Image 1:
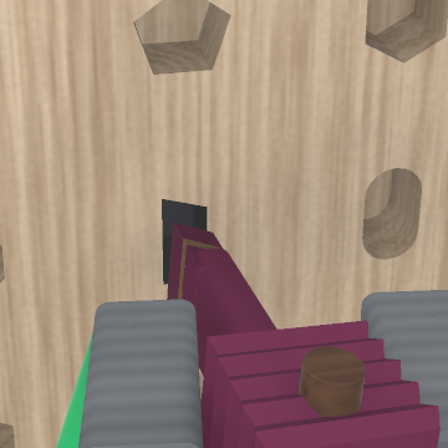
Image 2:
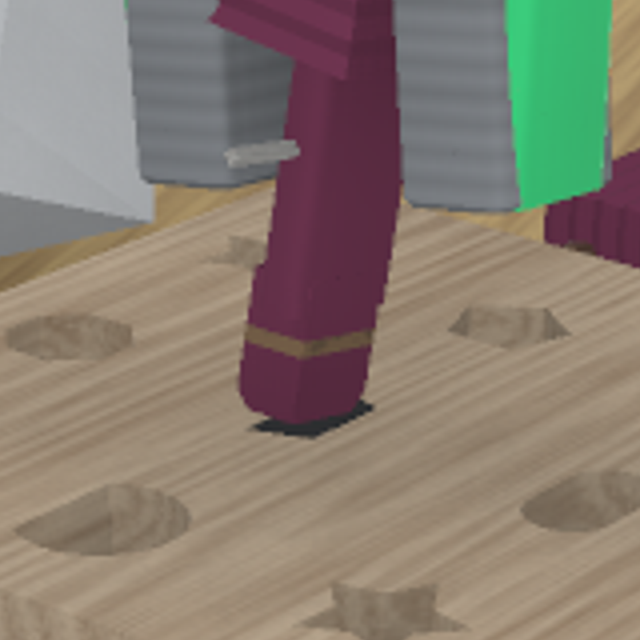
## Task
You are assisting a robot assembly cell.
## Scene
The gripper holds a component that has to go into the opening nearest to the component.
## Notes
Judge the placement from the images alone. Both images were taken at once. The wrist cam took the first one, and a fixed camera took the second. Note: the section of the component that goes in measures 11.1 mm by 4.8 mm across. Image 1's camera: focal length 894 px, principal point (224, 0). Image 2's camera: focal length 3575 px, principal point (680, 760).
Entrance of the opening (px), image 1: (184, 240)
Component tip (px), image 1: (186, 257)
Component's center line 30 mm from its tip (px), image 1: (278, 427)
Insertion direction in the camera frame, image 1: [-0.22, -0.33, 0.92]
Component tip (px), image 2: (305, 409)
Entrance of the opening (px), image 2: (319, 415)
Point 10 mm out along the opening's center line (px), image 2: (320, 296)
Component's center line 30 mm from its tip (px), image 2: (362, 40)
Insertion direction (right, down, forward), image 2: [-0.06, 0.88, 0.46]
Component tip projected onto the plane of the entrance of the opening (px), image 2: (305, 421)
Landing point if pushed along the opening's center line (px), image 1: (184, 252)
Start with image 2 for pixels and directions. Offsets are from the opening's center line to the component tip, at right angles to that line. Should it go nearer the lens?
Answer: No
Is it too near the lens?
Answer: Yes
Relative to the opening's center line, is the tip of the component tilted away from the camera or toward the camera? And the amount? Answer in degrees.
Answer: Toward, 1°
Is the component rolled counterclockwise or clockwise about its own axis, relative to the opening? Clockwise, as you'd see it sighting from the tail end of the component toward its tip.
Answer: Clockwise
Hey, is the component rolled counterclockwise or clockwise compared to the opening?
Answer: Clockwise
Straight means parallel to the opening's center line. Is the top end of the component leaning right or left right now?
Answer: Right
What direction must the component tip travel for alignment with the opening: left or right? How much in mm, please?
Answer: Right, 1 mm
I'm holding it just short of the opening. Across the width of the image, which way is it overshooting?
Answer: To the left.
